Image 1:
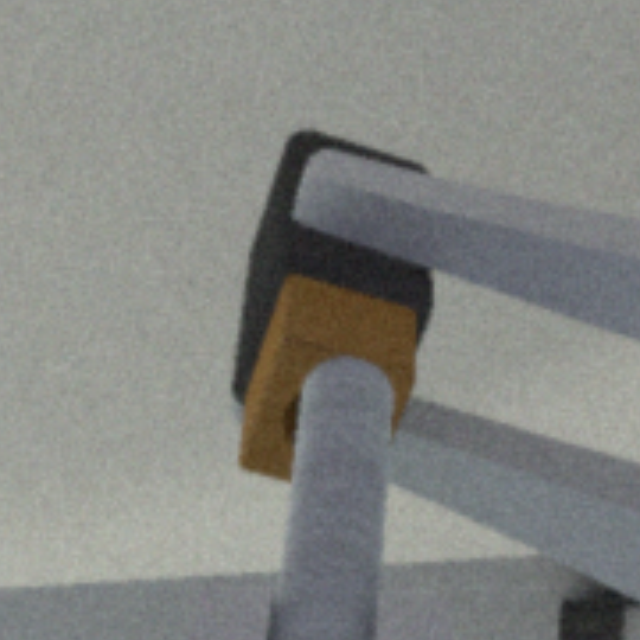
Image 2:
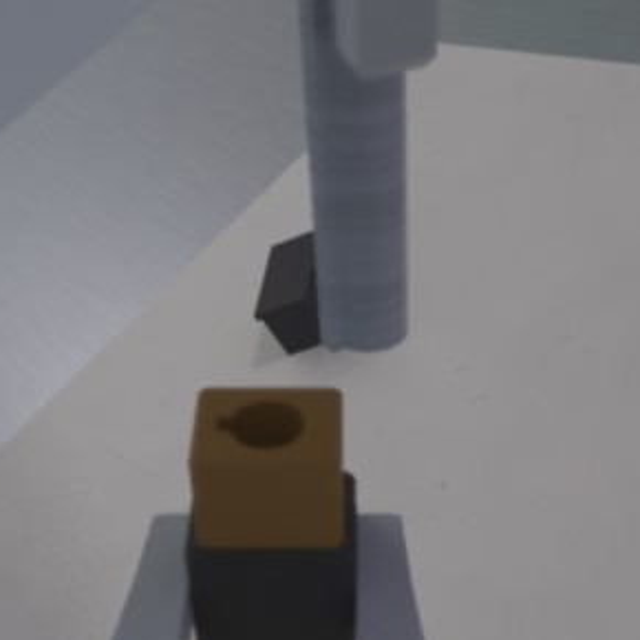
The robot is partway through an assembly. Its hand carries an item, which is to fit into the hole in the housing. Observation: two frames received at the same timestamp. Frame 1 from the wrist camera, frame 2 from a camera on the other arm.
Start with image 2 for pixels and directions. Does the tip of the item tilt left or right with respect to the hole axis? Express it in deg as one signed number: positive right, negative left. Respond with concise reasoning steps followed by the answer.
Tip at (369, 330)
20 mm back along its center line: (362, 128)
If it were straight, that would be at (371, 130)
The difference has a component of 9.3 px left
At about 11.97 px/mm, that's 9.3 / 11.97 = 0.8 mm
Its tail end leans asin(0.8 / 20) = 2° that way, so its tip points right
Answer: 2
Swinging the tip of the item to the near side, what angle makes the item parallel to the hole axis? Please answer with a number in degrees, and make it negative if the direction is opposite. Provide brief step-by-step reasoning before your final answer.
Tip at (369, 330)
20 mm back along its center line: (362, 128)
If it were straight, that would be at (371, 130)
The difference has a component of 1.7 px to the far side
At about 5.51 px/mm, that's 1.7 / 5.51 = 0.3 mm
Its tail end leans asin(0.3 / 20) = 1° that way, so its tip points to the near side
Answer: -1
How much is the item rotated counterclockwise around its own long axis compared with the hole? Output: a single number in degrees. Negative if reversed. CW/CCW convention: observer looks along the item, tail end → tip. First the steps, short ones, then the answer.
Across its tip, its midline runs from (332, 346) to (405, 313)
Matched to the hole, that would run from (323, 331) to (415, 328)
So it's rolled about 37° counterclockwise
Answer: 37
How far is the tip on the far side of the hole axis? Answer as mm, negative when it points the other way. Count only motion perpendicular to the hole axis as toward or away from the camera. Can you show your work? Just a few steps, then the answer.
Image 2: tip at (369, 330), hole at (267, 423)
Image 1: tip at (347, 395), hole at (325, 424)
Let g be the gap along the axis, d the offset away from image 2's camera, and s the offset to the right in image 2
s ≈ 10.1 mm
In image 2 it looks 8.3 mm out along the axis: 0.78 g + 0.63 d - 0.03 s = 8.3
In image 1 it looks 1.7 mm across the axis (right is positive): -0.98 d + 0.21 s = 1.7
Solving: g = 10.7 mm, d = 0.4 mm
Answer: 0.4
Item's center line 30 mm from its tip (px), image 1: (325, 637)
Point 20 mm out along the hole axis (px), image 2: (256, 247)
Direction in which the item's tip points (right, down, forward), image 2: [0.04, 0.73, 0.68]
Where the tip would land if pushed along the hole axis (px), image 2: (368, 418)
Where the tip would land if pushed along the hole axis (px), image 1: (351, 328)
